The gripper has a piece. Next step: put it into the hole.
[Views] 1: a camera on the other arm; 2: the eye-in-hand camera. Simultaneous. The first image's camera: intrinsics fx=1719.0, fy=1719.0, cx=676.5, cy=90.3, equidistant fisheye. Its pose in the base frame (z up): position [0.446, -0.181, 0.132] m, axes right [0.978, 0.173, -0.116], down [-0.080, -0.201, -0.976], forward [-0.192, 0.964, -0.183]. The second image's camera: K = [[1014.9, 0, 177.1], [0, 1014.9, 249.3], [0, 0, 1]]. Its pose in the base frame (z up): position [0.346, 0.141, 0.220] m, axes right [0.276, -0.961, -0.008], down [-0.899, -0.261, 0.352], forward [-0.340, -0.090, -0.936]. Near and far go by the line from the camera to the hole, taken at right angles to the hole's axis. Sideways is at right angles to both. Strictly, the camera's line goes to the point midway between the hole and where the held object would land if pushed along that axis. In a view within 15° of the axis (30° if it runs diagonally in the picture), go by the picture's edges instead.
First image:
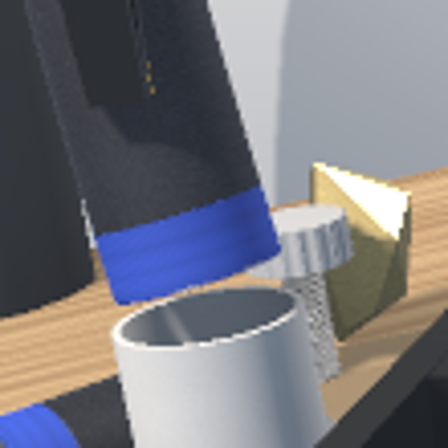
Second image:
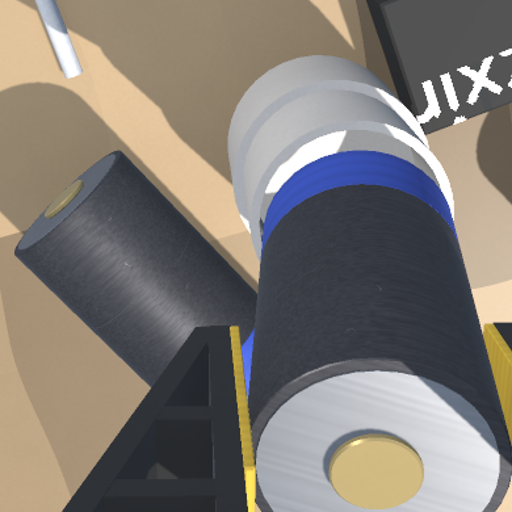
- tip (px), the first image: (198, 277)
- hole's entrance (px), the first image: (207, 315)
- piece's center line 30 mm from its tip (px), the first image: (151, 123)
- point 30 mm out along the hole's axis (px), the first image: (179, 160)
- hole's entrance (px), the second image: (351, 220)
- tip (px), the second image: (357, 235)
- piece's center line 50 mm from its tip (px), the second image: (371, 413)
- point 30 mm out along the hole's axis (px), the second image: (381, 282)
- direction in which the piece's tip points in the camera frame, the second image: [0.12, -0.49, 0.87]
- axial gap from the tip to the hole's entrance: 7.4 mm
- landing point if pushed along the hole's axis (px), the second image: (350, 221)
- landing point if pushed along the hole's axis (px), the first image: (206, 315)

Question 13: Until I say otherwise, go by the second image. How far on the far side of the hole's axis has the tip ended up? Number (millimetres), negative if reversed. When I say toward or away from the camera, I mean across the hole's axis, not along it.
0.2

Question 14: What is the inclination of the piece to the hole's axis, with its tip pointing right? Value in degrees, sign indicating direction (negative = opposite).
9

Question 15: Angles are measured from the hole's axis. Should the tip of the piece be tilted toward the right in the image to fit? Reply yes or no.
no

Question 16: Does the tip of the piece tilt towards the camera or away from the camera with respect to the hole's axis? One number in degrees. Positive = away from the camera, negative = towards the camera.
-5

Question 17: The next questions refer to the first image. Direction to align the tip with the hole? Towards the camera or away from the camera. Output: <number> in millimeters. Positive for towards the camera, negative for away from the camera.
0.2

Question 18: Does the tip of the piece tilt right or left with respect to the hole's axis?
right

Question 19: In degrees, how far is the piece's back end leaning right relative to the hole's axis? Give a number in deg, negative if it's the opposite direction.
-7
